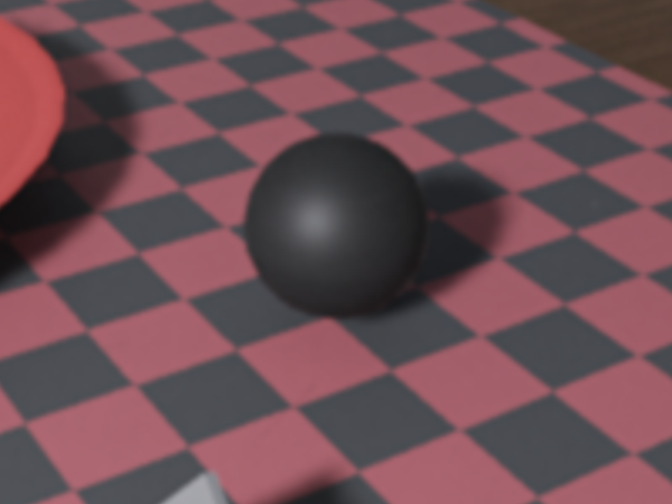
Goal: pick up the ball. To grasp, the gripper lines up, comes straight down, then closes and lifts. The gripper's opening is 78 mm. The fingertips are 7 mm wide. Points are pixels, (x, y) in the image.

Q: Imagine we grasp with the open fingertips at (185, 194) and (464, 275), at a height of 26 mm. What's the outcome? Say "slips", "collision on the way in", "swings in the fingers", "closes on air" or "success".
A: success
